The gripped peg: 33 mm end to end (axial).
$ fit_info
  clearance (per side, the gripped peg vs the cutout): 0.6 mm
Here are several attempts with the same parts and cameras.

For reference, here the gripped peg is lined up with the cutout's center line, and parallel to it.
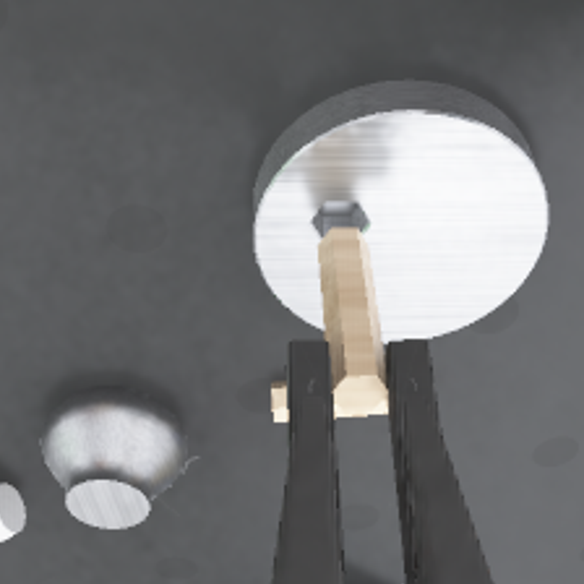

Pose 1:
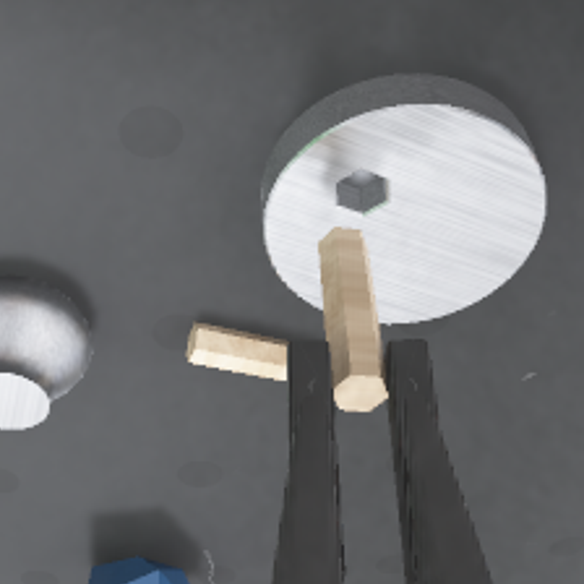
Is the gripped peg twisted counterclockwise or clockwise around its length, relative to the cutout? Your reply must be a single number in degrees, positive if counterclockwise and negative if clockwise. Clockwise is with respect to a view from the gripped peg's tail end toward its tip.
15
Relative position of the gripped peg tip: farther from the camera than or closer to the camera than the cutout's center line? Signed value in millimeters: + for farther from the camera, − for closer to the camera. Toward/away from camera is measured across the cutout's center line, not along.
1
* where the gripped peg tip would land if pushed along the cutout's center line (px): [336, 201]
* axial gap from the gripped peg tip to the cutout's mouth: 11 mm

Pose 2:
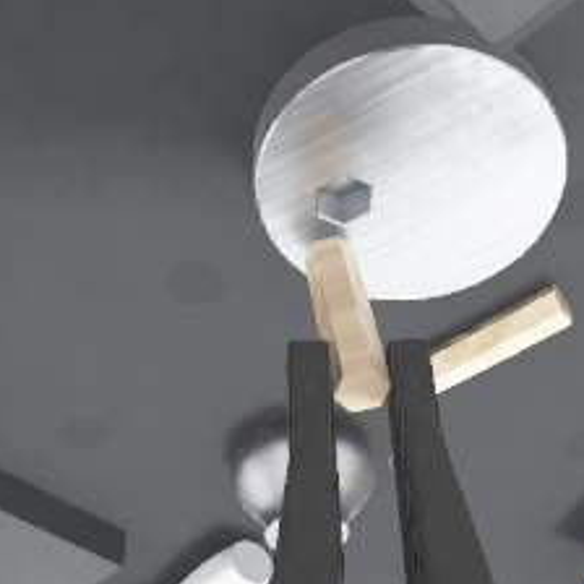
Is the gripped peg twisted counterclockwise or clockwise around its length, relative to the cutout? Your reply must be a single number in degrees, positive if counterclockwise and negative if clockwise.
-20
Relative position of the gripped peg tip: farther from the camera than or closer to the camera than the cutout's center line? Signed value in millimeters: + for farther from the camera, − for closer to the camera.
9
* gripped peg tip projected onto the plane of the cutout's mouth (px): [328, 244]
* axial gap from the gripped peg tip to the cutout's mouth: 3 mm

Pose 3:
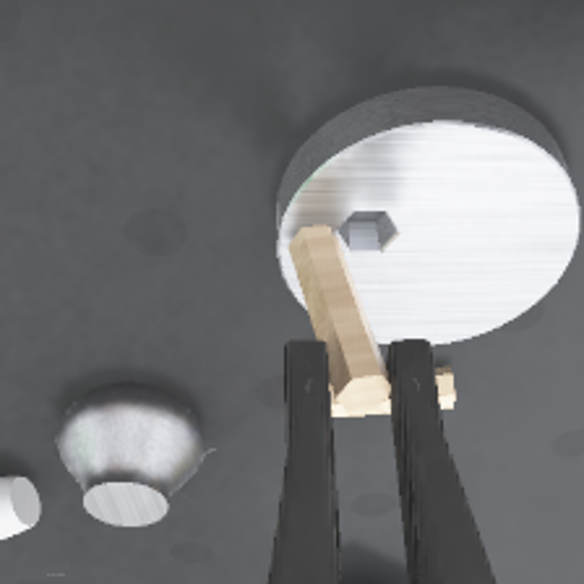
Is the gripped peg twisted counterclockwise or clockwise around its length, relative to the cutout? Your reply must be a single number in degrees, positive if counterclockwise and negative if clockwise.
0
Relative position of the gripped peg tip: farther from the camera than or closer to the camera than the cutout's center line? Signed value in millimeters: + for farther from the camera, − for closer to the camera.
0
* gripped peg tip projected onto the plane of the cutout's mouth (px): [312, 239]
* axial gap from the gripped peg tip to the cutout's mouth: 1 mm

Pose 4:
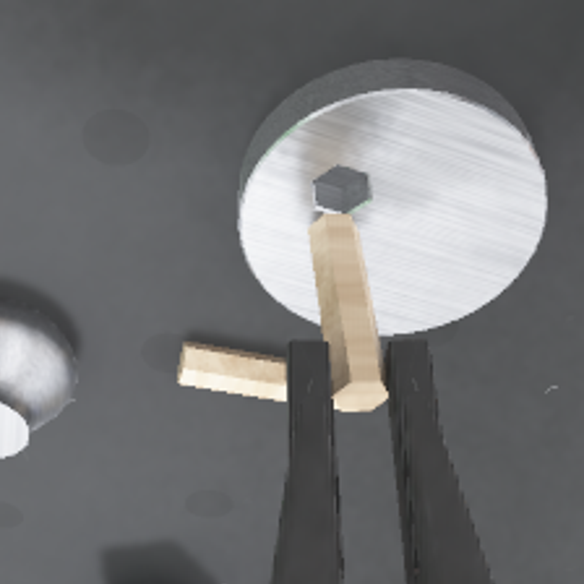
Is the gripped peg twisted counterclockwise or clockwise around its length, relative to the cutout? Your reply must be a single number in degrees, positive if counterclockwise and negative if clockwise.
14
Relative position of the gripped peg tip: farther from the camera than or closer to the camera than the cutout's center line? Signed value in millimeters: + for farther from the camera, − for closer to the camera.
6
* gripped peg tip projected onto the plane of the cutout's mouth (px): [332, 224]
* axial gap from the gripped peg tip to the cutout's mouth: 1 mm

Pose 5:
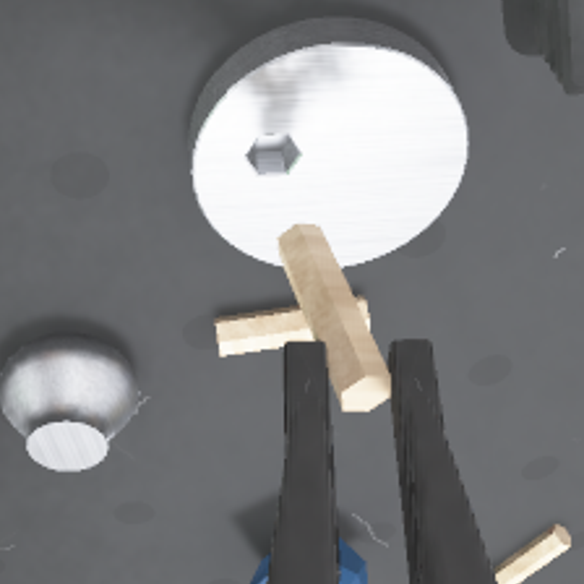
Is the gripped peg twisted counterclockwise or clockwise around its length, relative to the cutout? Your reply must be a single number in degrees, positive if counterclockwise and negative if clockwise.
-22
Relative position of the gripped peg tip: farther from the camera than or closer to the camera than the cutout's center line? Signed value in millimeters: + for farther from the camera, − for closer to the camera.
1
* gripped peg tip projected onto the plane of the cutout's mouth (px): [281, 157]
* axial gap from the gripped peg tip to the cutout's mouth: 23 mm

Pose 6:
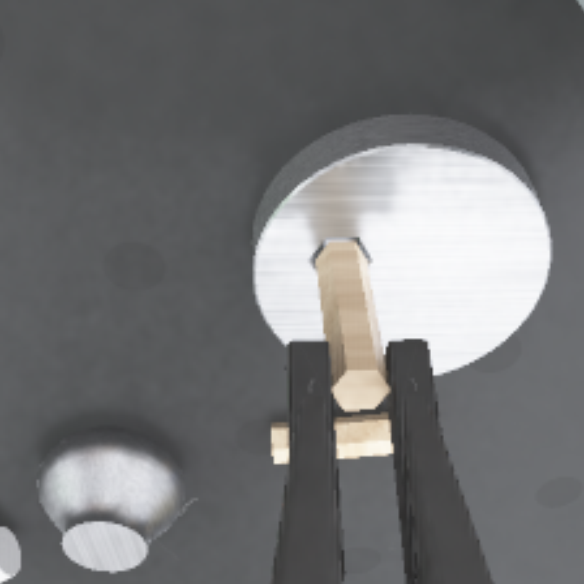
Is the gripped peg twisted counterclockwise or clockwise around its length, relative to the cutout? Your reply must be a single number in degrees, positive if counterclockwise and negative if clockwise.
0
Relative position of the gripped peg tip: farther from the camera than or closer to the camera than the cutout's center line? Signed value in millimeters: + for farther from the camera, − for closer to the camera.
0
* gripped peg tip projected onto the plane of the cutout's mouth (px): [340, 258]
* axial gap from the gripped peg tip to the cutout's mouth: 0 mm
